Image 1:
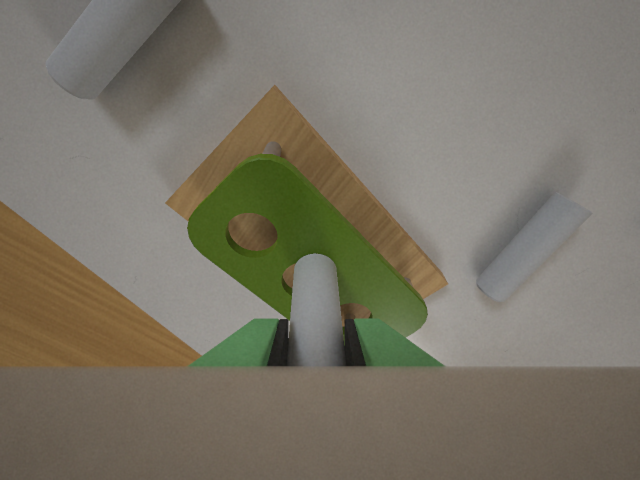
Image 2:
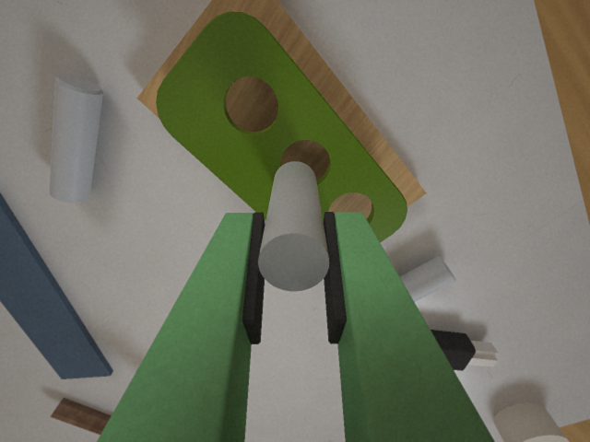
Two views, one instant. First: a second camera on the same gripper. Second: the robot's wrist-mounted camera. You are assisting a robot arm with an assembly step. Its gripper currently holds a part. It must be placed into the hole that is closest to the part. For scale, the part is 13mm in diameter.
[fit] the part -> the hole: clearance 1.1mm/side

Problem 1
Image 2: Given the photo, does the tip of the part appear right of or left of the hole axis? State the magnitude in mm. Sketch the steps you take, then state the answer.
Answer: Leading end at [295, 180], hole at [305, 164]
Gap along the axis ≈ 0.3 mm
Pushed straight in, it lands at [295, 180]
Its miss has a component of 11.3 px left
Scale that way ≈ 3.26 px/mm
Offset = 11.3 / 3.26 = 3.5 mm
Answer: 3.5 mm left

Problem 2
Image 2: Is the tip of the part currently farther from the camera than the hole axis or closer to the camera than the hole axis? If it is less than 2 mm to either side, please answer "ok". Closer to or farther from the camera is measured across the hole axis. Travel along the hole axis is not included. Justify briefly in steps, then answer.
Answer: Image 2: leading end at [295, 180], hole at [305, 164]
Image 1: leading end at [315, 269], hole at [305, 281]
Let g be the gap along the axis, d the offset away from image 2's camera, and s the offset to the right in image 2
s ≈ -3.5 mm
In image 2 it looks 4.4 mm out along the axis: 0.32 g + 0.95 d + 0.06 s = 4.4
In image 1 it looks -3.9 mm out along the axis: 0.62 g - 0.78 d + 0.09 s = -3.9
Solving: g = 0.2 mm, d = 4.8 mm
Answer: farther

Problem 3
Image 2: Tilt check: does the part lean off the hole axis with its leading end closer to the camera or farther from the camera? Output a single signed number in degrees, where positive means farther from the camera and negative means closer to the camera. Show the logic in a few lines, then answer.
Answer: Leading end at [295, 180]
30 mm back along its center line: [294, 228]
If it were straight, that would be at [295, 230]
The difference has a component of 2.0 px closer to the camera
At about 3.87 px/mm, that's 2.0 / 3.87 = 0.5 mm
Its tail end leans asin(0.5 / 30) = 1° that way, so its leading end points farther from the camera
Answer: 1
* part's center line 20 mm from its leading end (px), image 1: [315, 316]
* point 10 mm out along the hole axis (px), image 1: [304, 302]
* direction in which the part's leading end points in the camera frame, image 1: [-0.01, -0.54, 0.84]
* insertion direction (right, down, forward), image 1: [0.00, -0.53, 0.85]
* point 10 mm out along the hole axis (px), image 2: [306, 176]
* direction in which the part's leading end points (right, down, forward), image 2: [0.02, -0.47, 0.88]
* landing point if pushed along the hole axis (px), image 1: [315, 268]

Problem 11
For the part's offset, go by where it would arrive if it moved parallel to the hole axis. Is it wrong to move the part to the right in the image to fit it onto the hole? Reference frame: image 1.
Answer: Yes

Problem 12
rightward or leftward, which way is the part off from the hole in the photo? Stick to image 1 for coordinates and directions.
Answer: rightward

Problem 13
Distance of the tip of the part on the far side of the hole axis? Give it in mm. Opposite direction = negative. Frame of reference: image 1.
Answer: -5.1

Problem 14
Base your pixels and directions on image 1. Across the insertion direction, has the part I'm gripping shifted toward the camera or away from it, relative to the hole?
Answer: It has shifted toward the camera.
